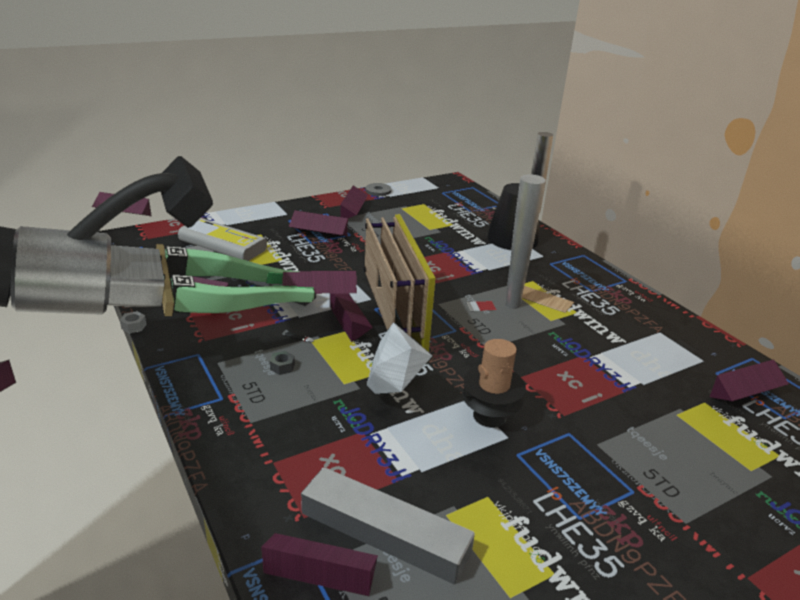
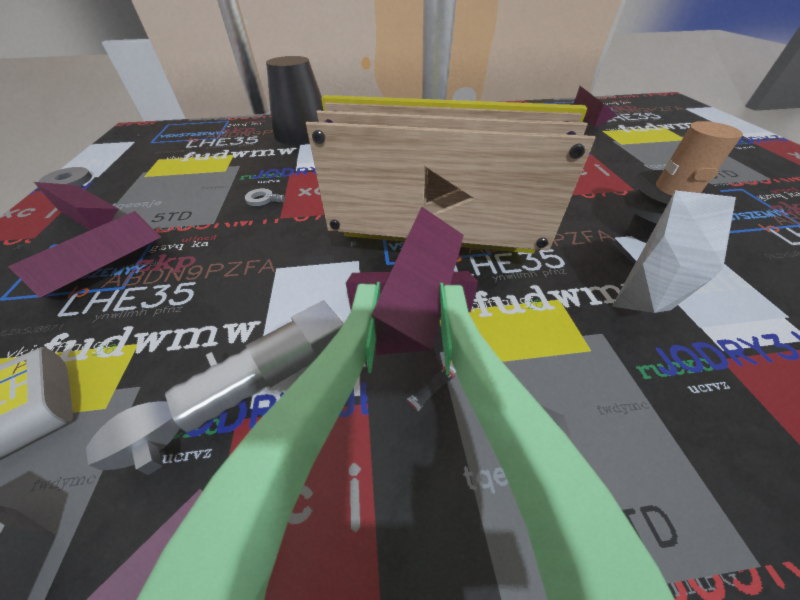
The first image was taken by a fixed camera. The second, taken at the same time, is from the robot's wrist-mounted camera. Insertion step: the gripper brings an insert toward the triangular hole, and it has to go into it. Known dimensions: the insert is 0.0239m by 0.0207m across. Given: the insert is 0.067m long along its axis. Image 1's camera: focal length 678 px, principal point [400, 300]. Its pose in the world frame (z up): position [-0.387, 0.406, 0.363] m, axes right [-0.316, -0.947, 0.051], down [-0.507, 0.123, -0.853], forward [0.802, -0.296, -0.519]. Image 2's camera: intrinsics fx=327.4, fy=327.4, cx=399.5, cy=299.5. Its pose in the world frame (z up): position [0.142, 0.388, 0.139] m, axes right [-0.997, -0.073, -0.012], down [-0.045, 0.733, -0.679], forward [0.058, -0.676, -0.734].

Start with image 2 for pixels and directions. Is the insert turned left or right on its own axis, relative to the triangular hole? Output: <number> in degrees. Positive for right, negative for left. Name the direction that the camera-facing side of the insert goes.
-1
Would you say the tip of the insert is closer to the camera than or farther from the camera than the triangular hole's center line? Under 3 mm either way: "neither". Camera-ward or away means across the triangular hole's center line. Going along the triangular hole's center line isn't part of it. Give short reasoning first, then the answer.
Image 2: tip at [435, 230], triangular hole at [440, 196]
Image 1: tip at [356, 285], triangular hole at [378, 278]
Let g be the gap along the axis, d the offset away from image 2's camera, and s the offset to the right in image 2
s ≈ 0.2 mm
In image 2 it looks 15.7 mm out along the axis: 0.49 g + 0.87 d = 15.7
In image 1 it looks 20.7 mm out along the axis: 0.98 g + 0.11 d - 0.16 s = 20.7
Solving: g = 20.4 mm, d = 6.5 mm
So: Farther
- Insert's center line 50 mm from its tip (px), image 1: [301, 286]
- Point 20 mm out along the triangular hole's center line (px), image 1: [356, 279]
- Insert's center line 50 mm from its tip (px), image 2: [406, 305]
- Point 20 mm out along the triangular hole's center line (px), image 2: [436, 218]
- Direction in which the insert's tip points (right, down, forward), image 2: [0.29, -0.71, 0.64]
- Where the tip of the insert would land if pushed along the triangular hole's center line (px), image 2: [438, 207]
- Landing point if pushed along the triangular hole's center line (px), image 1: [377, 284]
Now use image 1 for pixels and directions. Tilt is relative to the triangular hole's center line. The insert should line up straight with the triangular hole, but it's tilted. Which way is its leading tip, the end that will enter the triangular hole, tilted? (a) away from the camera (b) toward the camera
b
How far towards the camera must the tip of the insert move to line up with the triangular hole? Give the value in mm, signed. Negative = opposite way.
3.5
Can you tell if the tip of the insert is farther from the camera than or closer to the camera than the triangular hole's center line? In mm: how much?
Farther, 3.5 mm
